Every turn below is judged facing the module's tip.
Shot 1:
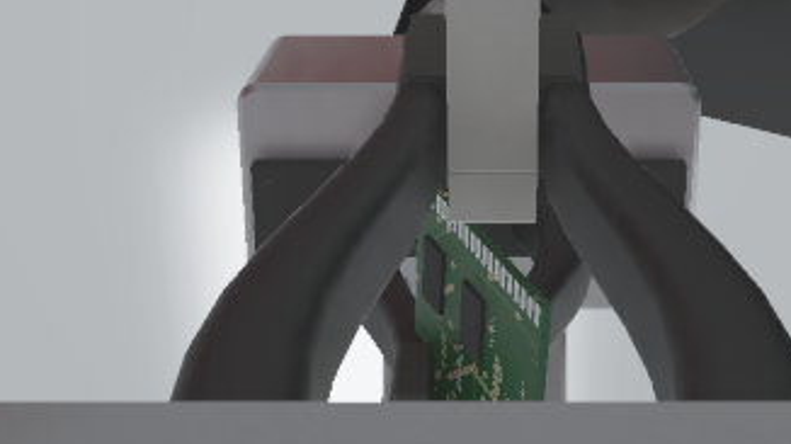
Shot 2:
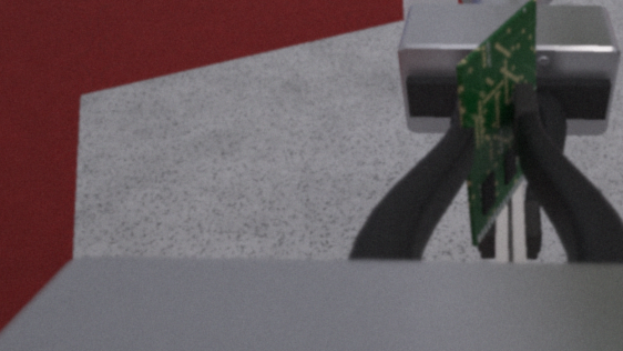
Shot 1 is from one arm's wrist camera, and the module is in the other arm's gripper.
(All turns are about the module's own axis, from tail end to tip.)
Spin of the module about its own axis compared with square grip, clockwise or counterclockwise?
Counterclockwise
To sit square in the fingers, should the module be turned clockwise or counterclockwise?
Clockwise
